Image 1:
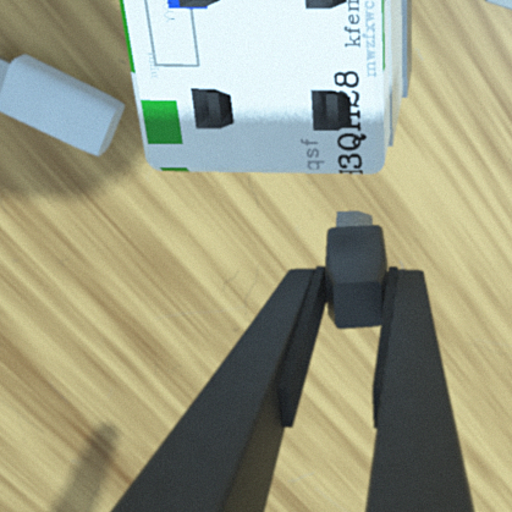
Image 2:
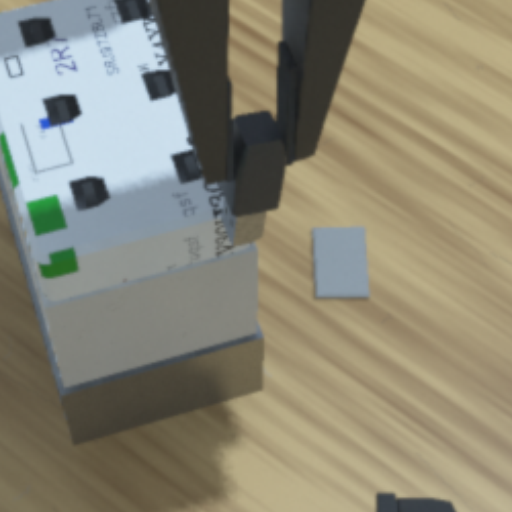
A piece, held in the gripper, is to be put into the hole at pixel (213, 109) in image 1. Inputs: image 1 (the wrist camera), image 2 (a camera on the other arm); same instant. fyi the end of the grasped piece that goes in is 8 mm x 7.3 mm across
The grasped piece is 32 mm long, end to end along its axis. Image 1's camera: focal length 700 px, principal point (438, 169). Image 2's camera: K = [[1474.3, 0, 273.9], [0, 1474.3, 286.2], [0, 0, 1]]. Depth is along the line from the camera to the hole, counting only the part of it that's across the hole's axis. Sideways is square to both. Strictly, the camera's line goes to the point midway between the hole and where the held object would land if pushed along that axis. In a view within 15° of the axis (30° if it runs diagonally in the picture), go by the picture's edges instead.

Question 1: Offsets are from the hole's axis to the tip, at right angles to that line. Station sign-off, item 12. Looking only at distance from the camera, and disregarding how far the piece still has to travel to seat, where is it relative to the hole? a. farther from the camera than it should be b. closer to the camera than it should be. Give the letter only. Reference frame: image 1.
a

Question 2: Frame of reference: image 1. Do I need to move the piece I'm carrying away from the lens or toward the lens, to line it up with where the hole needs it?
I need to move it toward the lens.

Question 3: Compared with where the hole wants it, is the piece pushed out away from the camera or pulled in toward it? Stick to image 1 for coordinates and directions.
Pushed out

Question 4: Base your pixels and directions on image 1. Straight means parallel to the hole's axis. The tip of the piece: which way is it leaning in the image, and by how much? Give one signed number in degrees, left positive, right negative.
4°

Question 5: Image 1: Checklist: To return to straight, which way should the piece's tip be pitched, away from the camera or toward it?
The tip should be pitched 8° toward the camera.

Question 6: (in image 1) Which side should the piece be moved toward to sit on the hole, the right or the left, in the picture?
left

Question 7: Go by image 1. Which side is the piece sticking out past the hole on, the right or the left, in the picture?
right

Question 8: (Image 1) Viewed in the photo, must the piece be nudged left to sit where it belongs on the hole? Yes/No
Yes
